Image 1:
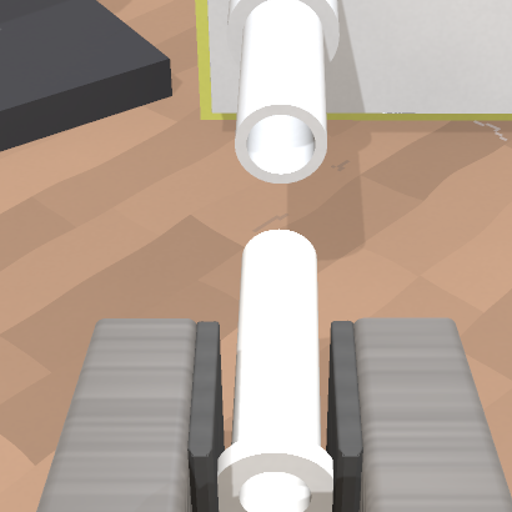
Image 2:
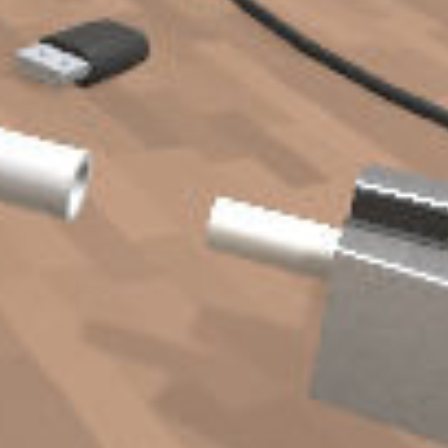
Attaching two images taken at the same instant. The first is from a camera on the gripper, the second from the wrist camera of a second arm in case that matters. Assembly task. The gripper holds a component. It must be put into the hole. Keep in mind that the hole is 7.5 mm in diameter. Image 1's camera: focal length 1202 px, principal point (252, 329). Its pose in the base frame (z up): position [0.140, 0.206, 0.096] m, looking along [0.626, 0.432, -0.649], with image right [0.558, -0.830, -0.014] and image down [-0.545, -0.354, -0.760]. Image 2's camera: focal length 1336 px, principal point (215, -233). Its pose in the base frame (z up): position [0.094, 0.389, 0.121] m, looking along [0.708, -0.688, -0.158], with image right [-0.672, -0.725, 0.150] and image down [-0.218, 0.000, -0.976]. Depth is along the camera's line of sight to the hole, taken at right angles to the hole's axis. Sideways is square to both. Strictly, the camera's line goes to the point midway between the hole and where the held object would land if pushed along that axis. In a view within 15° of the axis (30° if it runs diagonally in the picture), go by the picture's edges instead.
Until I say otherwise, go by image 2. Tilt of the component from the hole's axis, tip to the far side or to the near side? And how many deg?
0°
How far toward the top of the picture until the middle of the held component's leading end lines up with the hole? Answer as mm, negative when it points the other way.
-0.1
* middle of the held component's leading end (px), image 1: (279, 260)
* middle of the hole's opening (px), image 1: (280, 144)
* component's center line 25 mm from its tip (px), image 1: (275, 450)
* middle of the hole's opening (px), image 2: (79, 186)
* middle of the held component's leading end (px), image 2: (213, 222)
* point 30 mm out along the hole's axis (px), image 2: (274, 240)
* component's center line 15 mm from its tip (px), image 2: (314, 250)
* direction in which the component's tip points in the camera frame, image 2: [-0.96, -0.18, 0.23]
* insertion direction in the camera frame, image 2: [-0.96, -0.18, 0.23]
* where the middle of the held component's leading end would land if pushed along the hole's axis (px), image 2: (79, 186)
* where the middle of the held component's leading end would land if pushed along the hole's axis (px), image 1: (281, 144)
